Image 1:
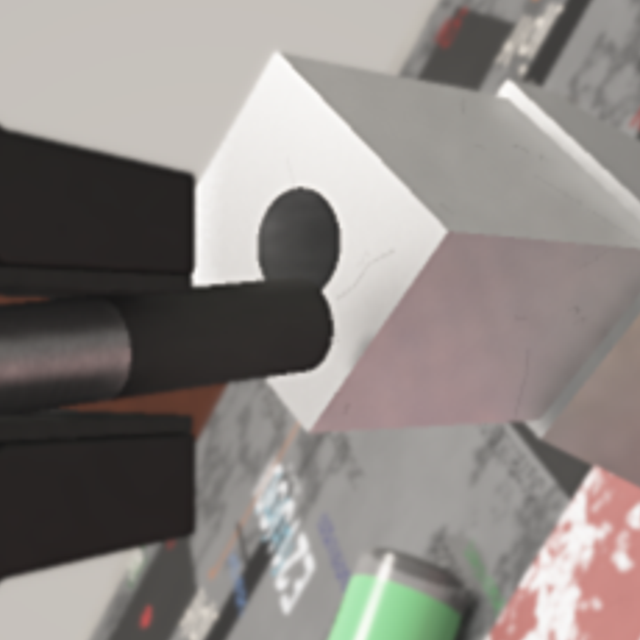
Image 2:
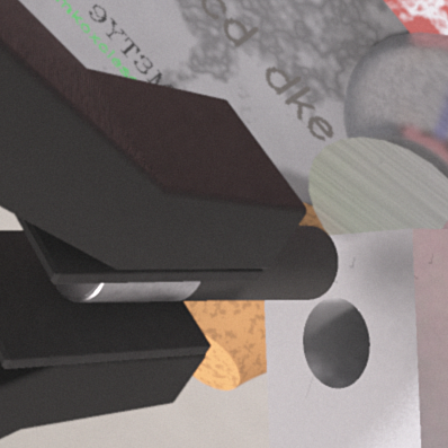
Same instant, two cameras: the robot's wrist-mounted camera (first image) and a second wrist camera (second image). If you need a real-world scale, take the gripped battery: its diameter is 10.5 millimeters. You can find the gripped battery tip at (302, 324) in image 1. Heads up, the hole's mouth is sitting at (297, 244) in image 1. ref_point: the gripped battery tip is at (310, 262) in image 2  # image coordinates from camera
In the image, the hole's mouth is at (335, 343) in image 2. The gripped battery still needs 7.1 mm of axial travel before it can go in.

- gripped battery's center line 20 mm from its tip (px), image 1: (159, 341)
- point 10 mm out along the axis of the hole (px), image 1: (237, 239)
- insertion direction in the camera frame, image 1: [0.72, 0.00, 0.69]
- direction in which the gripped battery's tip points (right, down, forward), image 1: [0.76, -0.10, 0.64]
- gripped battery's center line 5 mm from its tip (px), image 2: (288, 262)
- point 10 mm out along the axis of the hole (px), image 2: (287, 346)
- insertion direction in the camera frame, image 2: [0.72, 0.00, 0.69]
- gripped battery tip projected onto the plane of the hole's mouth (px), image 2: (343, 262)
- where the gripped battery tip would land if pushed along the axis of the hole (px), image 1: (344, 325)

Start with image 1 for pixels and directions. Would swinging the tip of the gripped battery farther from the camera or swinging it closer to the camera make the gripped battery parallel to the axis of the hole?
farther

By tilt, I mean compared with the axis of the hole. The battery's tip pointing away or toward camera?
toward

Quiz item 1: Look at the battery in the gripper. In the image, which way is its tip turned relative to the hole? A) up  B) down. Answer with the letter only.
A

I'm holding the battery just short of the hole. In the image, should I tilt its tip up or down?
Down

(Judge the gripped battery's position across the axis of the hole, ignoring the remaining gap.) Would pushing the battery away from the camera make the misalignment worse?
No
